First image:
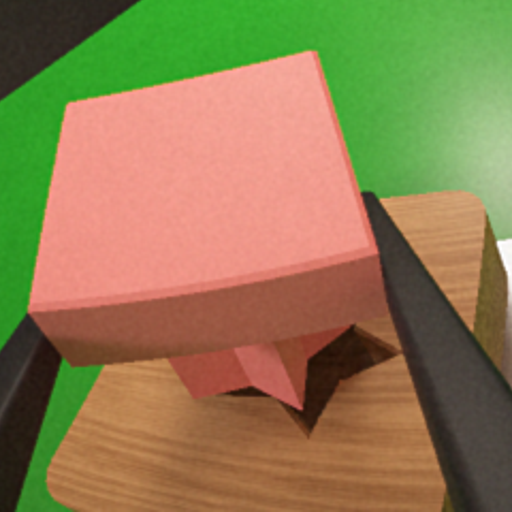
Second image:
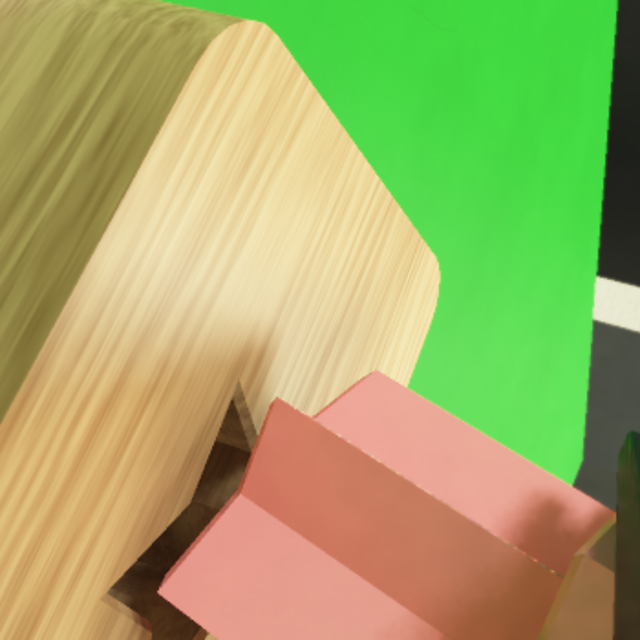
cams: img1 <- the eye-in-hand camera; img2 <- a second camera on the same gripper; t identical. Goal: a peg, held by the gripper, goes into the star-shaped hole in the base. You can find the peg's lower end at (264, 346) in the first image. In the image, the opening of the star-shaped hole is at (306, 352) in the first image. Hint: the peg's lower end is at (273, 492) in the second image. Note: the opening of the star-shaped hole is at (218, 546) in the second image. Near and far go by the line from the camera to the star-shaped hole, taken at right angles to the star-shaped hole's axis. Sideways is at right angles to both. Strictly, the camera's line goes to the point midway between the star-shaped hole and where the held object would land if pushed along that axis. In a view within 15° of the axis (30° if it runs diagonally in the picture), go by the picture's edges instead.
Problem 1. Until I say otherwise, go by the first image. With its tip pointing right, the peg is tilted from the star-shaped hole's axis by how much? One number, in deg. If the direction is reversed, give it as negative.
-8

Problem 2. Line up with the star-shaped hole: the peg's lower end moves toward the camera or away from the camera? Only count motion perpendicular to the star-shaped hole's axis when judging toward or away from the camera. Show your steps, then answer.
The first image: tip at (264, 346), star-shaped hole at (306, 352)
The second image: tip at (273, 492), star-shaped hole at (218, 546)
Let g be the gap along the axis, d the offset away from the first image's camera, and s the offset to the right in the first image
s ≈ -6.7 mm
In the first image it looks 6.9 mm out along the axis: 0.62 g + 0.79 d + 0.02 s = 6.9
In the second image it looks 3.7 mm out along the axis: 0.91 g + 0.27 d + 0.33 s = 3.7
Solving: g = 5.0 mm, d = 5.0 mm
Final answer: Toward

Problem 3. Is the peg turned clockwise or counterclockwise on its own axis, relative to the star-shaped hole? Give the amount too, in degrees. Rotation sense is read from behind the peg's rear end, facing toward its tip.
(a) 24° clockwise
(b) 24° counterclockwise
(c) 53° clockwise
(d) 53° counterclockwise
b

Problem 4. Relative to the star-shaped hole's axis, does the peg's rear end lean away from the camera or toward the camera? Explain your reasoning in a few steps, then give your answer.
Tip at (264, 346)
50 mm back along its center line: (210, 216)
If it were straight, that would be at (160, 213)
The difference has a component of 25.4 px toward the camera
At about 3.17 px/mm, that's 25.4 / 3.17 = 8.0 mm
Its rear end leans asin(8.0 / 50) = 9° that way, so its tip points away from the camera
Final answer: Toward
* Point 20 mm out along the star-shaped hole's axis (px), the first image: (272, 308)
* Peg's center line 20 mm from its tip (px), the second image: (393, 573)
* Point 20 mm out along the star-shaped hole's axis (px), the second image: (352, 596)
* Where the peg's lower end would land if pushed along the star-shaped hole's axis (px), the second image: (241, 481)
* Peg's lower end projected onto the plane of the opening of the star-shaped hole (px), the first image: (272, 356)
